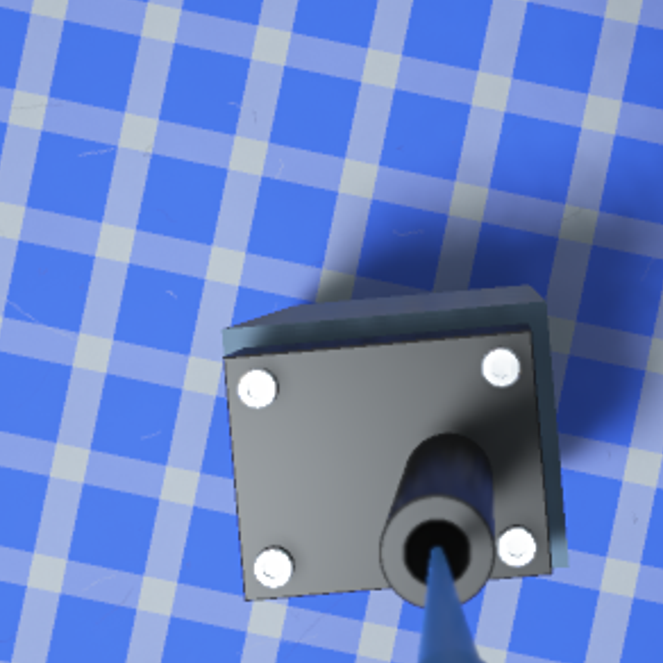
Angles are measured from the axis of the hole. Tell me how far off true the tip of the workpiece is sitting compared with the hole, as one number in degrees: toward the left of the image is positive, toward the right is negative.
4°
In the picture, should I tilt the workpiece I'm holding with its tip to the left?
No
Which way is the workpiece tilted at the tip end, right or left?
Left
